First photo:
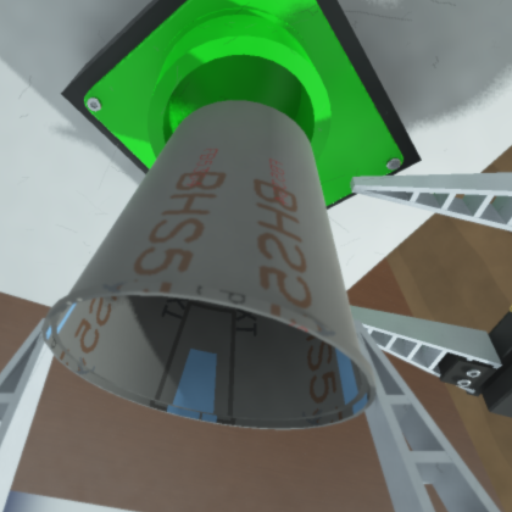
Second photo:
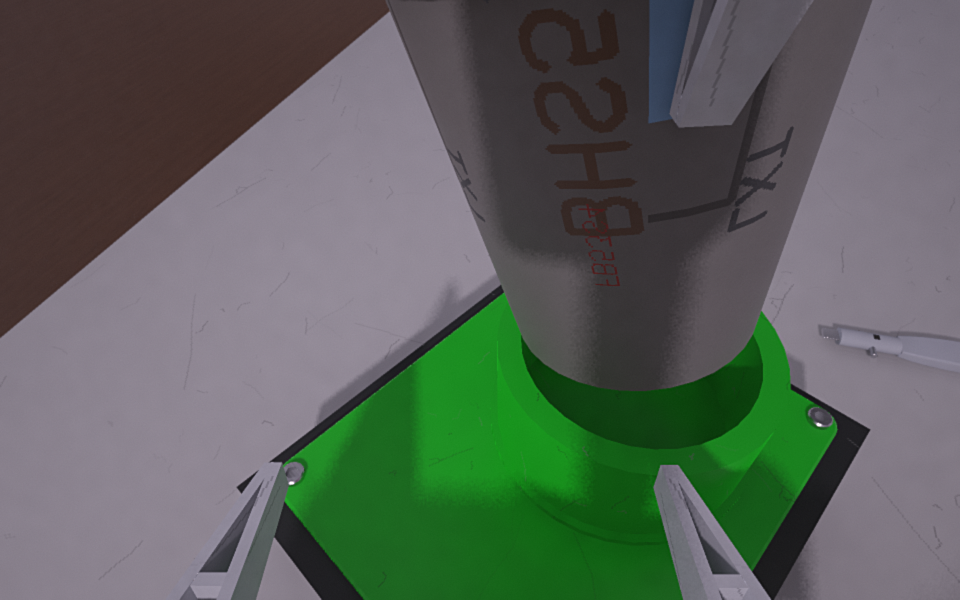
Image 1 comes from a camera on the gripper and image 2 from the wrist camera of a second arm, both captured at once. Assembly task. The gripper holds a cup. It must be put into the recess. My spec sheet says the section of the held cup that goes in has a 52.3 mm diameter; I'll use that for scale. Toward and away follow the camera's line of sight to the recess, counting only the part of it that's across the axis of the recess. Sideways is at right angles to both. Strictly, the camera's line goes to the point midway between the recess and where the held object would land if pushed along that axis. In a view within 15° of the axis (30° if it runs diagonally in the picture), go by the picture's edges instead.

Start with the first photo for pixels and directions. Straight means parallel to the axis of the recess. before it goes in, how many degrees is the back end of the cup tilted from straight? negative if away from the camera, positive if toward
-8°
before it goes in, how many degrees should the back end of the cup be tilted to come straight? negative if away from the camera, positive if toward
+8°
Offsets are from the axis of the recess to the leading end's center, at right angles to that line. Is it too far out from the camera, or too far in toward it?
Too far out from the camera, 4.7 mm.
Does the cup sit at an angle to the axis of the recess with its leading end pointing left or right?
Right
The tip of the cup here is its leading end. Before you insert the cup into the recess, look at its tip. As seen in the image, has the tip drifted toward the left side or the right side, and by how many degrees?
The right side, 9 degrees
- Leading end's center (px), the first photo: [239, 163]
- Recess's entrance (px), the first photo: [238, 132]
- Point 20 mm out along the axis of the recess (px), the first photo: [240, 158]
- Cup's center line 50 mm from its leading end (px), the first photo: [218, 280]
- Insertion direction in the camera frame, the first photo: [0.03, -0.62, 0.79]
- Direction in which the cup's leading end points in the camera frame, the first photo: [0.17, -0.72, 0.67]
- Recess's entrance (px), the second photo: [638, 342]
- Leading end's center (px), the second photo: [630, 302]
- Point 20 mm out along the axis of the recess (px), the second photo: [654, 286]
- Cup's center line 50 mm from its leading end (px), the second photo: [621, 85]
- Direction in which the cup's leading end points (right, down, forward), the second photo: [0.20, 0.76, 0.62]
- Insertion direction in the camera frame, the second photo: [0.03, 0.68, 0.73]
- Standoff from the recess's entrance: 15.6 mm
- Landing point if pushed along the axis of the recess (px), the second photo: [620, 345]
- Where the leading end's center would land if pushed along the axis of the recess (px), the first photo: [237, 142]
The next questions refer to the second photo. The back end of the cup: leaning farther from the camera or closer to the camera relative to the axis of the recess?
Farther
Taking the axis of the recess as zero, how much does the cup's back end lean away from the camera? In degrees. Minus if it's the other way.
3
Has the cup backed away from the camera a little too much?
No
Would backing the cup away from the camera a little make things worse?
No
